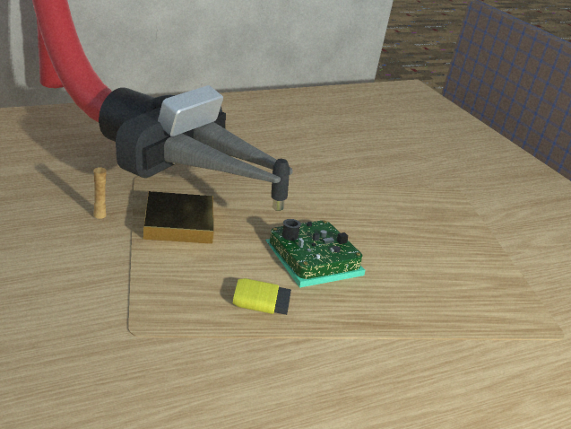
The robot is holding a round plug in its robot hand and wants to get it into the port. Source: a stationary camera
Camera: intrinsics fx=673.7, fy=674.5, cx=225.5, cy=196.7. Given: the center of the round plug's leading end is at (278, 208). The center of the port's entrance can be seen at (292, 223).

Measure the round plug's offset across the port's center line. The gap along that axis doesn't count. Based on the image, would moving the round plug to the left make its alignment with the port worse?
Yes
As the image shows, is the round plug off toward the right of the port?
No
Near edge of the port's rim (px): (291, 226)
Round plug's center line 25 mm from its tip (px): (279, 186)
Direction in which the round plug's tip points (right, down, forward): [-0.03, 0.87, 0.50]
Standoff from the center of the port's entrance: 14.8 mm
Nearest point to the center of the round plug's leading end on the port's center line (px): (293, 210)
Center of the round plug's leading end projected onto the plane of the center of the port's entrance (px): (276, 221)
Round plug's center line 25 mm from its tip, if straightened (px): (281, 186)
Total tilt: 3°
